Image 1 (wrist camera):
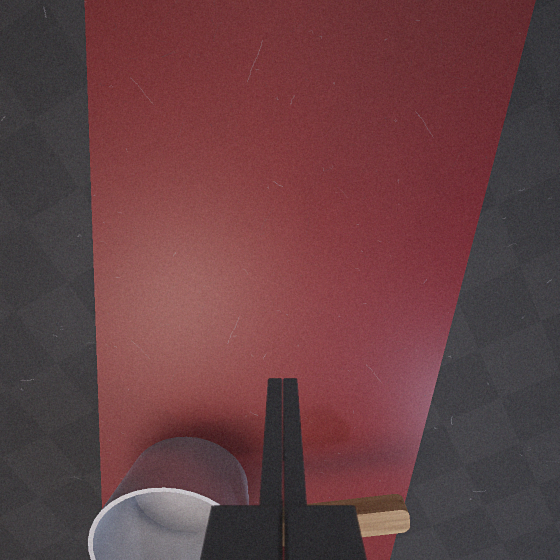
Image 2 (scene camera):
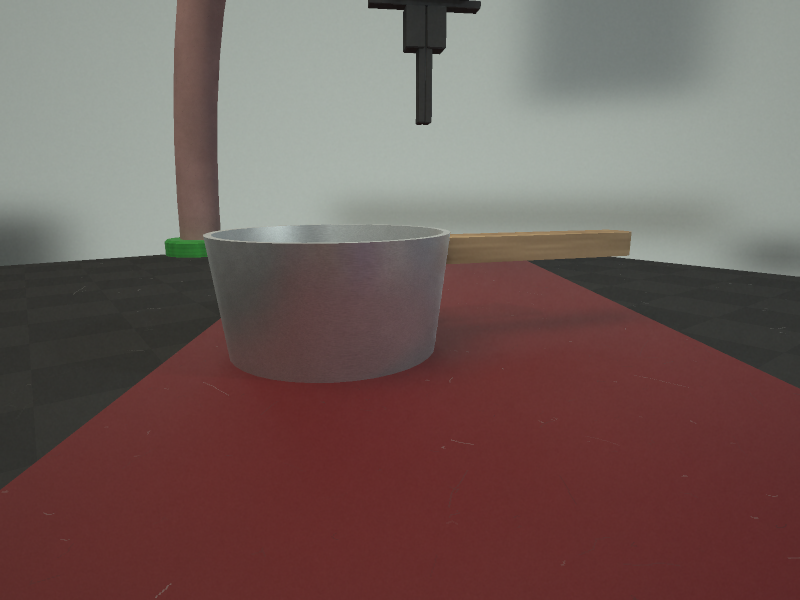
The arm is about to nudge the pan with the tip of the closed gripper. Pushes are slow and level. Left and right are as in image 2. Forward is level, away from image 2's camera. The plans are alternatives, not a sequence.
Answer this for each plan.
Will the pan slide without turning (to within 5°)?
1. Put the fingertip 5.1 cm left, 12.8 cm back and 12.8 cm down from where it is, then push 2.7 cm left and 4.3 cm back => No.
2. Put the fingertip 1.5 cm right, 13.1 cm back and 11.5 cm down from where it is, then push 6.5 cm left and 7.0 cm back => Yes.
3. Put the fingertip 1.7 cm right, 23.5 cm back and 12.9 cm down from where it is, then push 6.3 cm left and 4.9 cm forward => No.
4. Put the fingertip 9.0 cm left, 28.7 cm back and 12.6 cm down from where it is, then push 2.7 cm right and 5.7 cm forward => Yes.
